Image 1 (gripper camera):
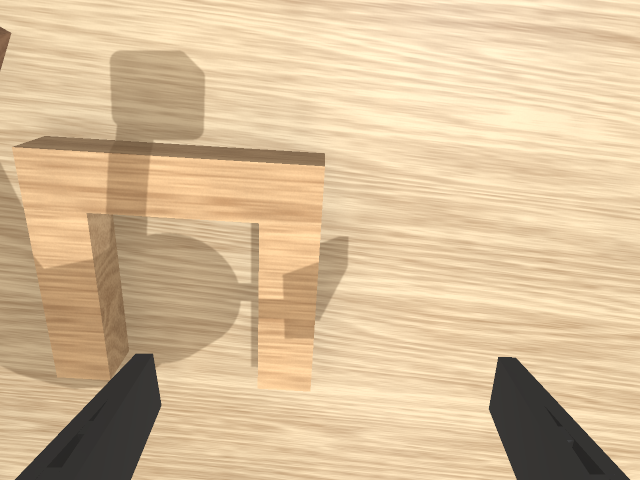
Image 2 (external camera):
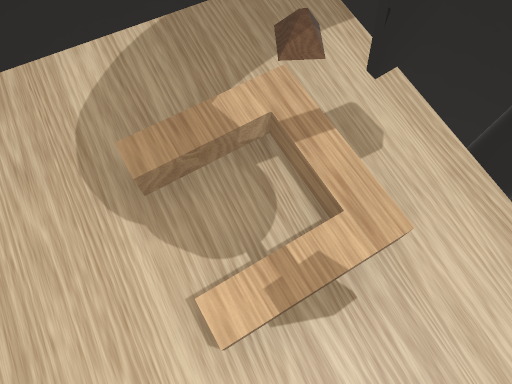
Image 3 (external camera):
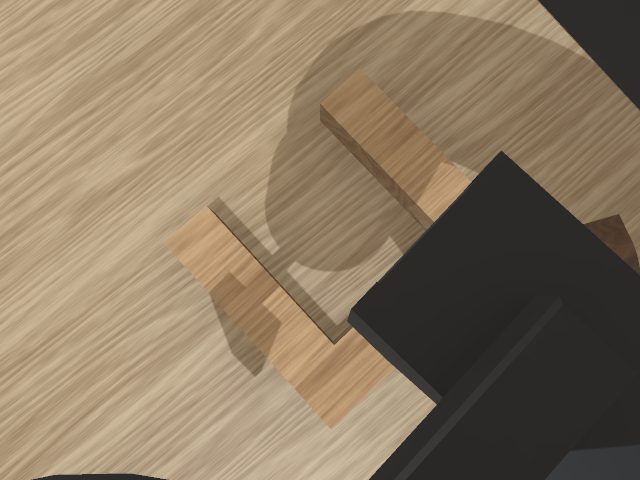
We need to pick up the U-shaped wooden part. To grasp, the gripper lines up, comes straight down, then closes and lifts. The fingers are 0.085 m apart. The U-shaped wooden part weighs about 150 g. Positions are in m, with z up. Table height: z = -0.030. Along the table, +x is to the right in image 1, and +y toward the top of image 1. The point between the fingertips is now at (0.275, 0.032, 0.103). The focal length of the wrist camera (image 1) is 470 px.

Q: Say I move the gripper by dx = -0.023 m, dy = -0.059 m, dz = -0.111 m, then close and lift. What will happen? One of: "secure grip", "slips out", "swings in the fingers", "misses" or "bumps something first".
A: secure grip

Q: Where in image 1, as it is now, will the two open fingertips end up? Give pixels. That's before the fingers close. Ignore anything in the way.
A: (198, 329) and (362, 331)
